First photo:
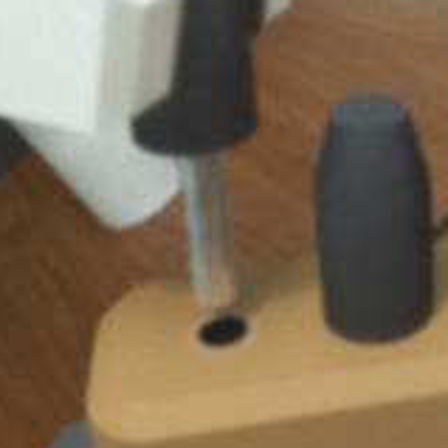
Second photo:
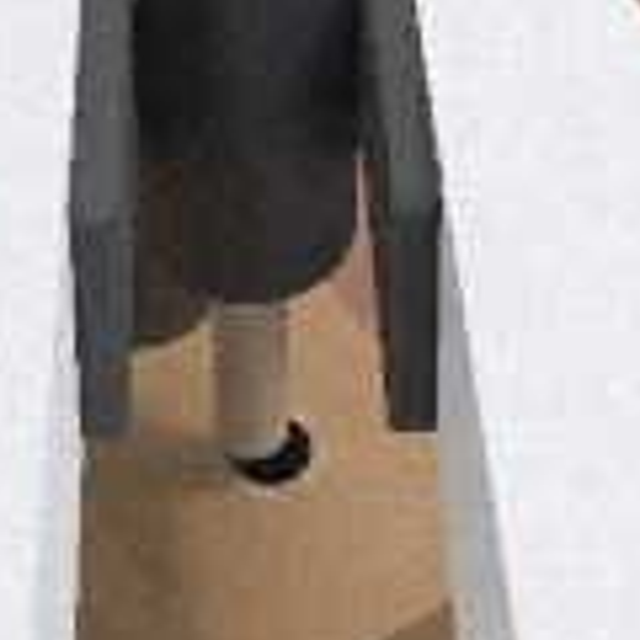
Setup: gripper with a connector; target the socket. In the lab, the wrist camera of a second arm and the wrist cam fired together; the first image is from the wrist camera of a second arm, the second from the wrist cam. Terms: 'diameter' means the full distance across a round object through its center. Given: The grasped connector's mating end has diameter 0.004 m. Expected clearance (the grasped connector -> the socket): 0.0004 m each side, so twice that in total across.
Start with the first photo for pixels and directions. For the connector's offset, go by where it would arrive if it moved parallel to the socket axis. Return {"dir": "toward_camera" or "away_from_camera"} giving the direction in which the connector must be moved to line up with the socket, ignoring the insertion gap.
{"dir": "toward_camera"}
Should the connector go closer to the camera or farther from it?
Closer
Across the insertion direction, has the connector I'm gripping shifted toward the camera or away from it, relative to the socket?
It has shifted away from the camera.
